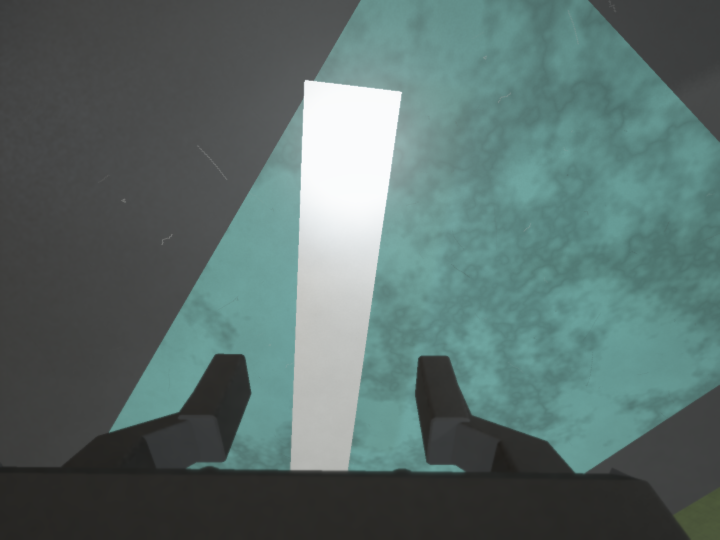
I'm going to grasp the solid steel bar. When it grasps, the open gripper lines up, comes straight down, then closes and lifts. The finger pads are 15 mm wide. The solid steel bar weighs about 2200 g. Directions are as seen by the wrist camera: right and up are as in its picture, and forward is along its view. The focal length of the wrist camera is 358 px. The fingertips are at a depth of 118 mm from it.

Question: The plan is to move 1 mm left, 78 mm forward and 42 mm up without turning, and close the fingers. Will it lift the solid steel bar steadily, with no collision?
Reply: No.

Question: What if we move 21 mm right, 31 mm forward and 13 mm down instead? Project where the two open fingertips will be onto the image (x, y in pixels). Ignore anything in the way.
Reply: (322, 384) and (454, 386)

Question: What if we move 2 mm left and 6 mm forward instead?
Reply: (249, 370) and (409, 371)

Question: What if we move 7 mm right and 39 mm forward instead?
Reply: (293, 348) and (419, 349)

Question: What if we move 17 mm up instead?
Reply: (247, 323) and (414, 324)
